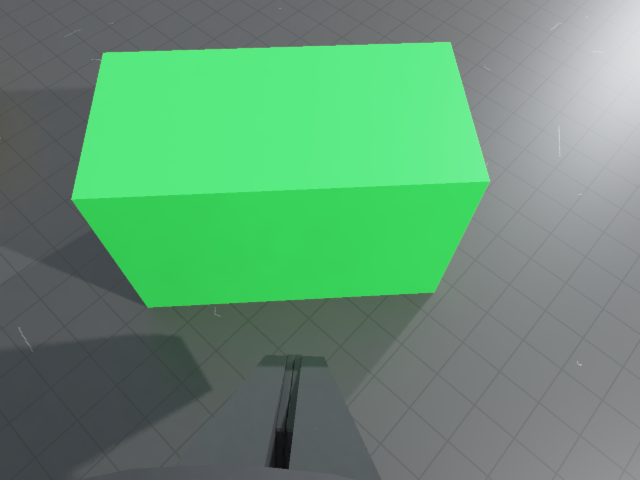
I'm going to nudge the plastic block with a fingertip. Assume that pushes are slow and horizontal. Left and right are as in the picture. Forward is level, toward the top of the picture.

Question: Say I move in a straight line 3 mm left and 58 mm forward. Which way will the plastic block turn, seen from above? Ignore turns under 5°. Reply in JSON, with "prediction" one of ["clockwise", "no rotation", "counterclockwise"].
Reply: {"prediction": "no rotation"}
